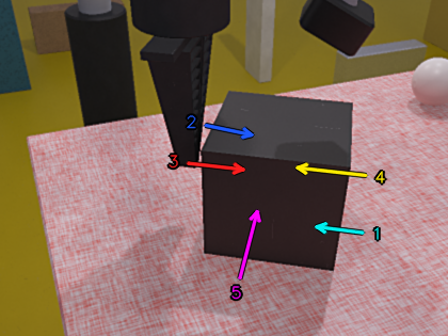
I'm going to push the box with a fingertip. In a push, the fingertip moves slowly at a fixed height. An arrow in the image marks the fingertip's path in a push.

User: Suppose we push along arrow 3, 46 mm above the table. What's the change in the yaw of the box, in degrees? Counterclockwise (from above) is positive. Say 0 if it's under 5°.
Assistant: 0
